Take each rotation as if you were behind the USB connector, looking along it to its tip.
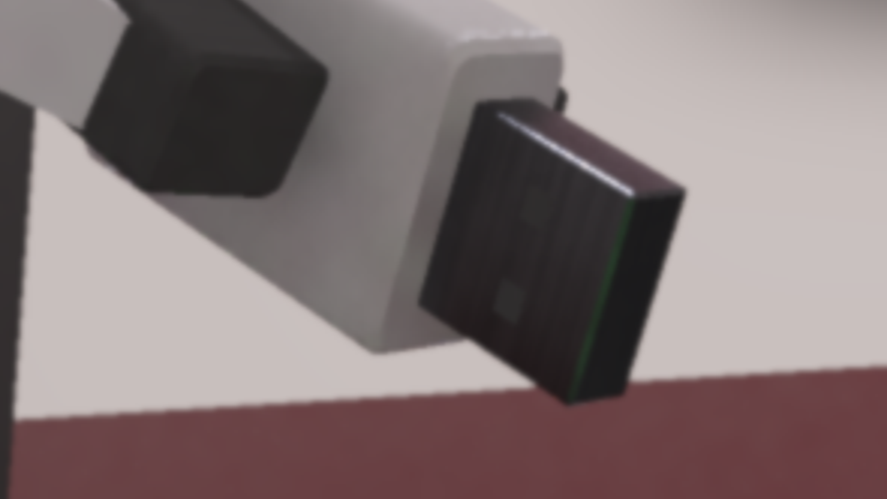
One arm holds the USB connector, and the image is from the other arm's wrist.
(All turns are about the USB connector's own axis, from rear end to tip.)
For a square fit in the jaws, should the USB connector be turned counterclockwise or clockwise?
counterclockwise
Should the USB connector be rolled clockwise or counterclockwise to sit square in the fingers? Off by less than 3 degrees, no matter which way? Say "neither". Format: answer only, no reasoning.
counterclockwise
